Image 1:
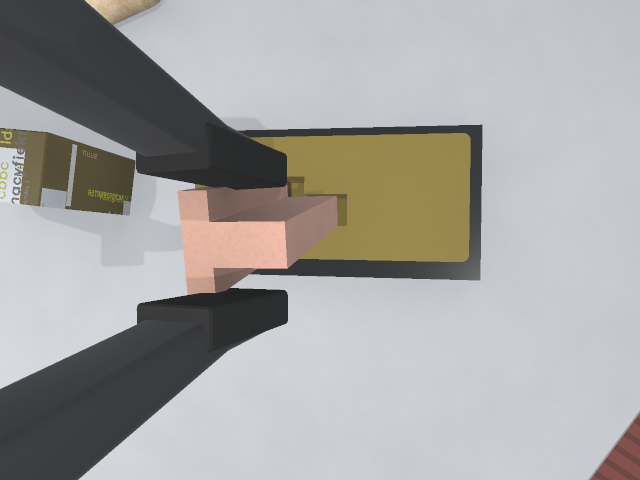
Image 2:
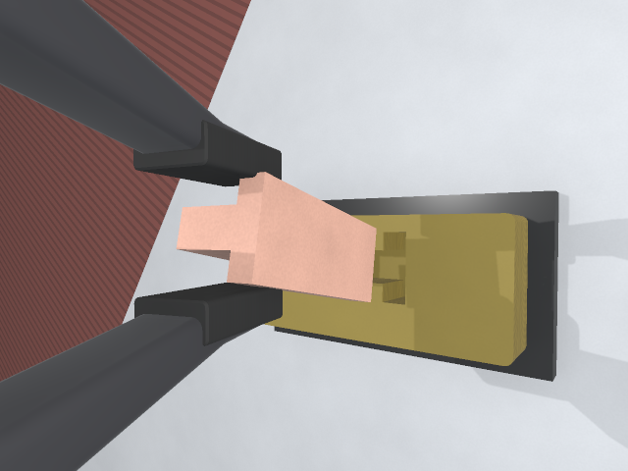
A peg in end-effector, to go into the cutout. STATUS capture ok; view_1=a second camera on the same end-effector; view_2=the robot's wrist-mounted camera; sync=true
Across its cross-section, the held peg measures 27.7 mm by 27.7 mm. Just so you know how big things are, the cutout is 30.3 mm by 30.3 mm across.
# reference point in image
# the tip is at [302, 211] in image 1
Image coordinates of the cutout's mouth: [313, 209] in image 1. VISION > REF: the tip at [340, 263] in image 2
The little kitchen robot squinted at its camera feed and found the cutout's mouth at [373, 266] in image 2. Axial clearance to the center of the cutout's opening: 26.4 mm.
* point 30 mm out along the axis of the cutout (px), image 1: [301, 204]
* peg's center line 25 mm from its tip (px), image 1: [284, 220]
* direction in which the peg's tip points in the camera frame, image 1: [0.22, -0.18, 0.96]
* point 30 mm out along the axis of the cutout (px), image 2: [336, 270]
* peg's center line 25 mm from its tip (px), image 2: [306, 253]
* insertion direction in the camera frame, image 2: [0.58, 0.00, 0.81]
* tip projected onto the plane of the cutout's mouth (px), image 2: [373, 260]
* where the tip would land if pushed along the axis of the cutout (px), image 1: [313, 215]
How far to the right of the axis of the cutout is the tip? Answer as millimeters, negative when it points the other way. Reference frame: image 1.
0.0
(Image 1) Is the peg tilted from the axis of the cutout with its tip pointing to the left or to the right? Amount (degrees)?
right, 4.0°
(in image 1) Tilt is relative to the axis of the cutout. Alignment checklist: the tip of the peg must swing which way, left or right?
left
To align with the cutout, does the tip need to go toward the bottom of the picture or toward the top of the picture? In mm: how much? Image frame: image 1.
up, 2.5 mm
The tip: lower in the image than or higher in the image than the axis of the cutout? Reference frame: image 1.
lower
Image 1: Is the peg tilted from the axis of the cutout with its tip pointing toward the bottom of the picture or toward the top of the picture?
up
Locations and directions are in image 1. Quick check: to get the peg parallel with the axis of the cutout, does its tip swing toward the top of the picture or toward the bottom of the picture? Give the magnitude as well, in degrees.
down, 10.8°
